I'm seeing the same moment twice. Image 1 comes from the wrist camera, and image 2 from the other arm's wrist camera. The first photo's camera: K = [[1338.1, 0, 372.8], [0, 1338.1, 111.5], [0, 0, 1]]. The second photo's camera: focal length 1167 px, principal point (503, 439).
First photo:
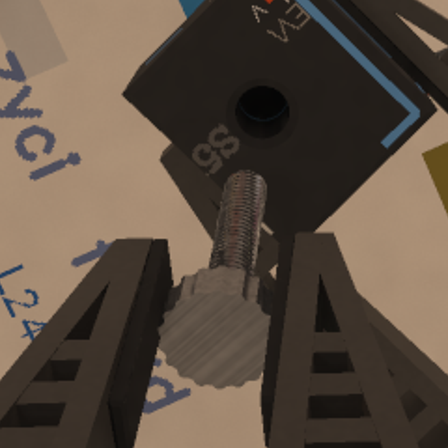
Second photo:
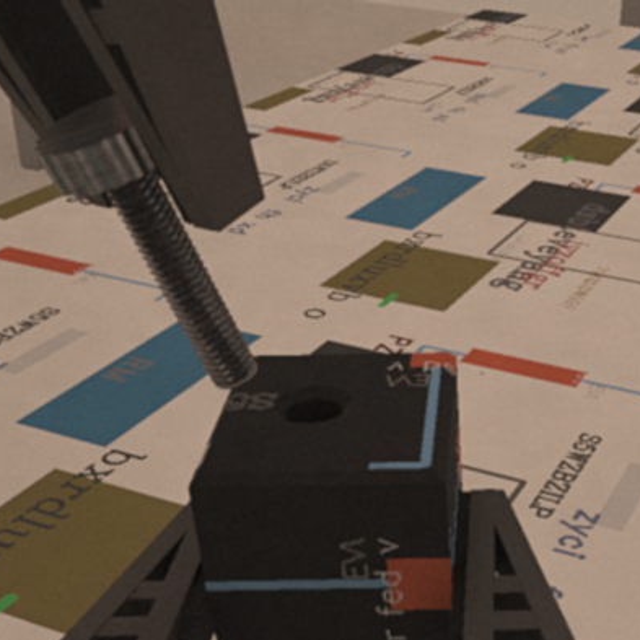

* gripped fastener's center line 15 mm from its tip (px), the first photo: (229, 279)
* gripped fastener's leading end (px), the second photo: (236, 375)
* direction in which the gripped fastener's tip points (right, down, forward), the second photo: [0.29, 0.74, 0.61]
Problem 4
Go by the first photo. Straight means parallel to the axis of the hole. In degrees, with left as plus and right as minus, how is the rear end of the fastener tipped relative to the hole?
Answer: +5°
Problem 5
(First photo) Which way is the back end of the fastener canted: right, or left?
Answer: It's canted left.
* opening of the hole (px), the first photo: (262, 113)
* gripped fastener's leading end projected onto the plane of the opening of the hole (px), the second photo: (243, 423)
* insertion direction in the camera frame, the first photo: [-0.07, -0.18, 0.98]
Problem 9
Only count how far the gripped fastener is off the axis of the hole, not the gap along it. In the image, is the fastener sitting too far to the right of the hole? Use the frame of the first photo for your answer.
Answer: No
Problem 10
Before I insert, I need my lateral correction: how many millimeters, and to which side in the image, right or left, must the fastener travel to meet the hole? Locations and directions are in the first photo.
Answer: 1.6 mm, right
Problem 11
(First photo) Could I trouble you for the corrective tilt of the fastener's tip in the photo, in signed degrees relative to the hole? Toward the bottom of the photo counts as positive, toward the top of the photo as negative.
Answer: +17°
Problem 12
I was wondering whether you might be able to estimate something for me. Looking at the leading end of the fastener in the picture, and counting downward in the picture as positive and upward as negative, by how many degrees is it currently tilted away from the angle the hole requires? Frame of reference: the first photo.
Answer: -17°
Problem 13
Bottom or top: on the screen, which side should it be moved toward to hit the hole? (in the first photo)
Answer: top
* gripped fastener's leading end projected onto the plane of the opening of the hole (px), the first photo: (247, 176)
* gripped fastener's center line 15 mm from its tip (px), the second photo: (151, 220)
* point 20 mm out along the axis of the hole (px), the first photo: (260, 159)
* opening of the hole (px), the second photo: (312, 404)
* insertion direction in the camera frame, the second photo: [0.02, 0.87, 0.50]
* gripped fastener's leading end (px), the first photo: (246, 187)
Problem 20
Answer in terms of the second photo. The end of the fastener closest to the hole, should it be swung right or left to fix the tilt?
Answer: It should be swung left.
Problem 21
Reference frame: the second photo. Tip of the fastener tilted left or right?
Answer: Right
